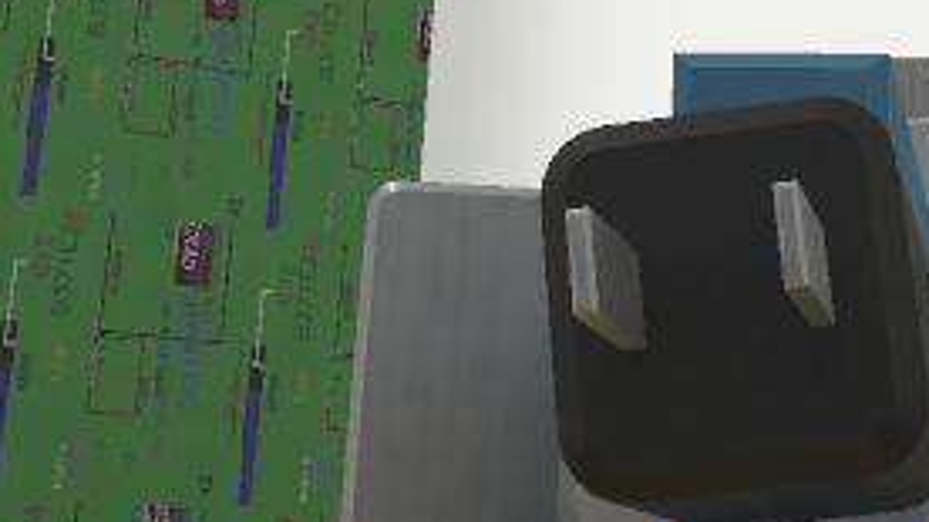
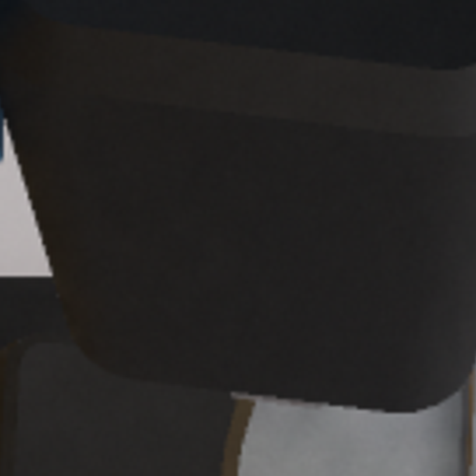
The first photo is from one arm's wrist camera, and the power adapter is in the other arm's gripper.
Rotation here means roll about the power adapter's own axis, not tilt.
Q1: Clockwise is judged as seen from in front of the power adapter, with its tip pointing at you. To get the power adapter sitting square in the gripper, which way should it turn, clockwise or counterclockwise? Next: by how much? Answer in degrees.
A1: 8 deg clockwise
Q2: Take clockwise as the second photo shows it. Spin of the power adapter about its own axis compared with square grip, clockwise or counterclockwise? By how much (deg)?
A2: 8 deg clockwise
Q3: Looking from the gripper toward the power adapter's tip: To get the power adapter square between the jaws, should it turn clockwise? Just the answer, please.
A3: No
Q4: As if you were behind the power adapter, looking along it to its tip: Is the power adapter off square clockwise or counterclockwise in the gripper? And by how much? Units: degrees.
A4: 8 deg clockwise
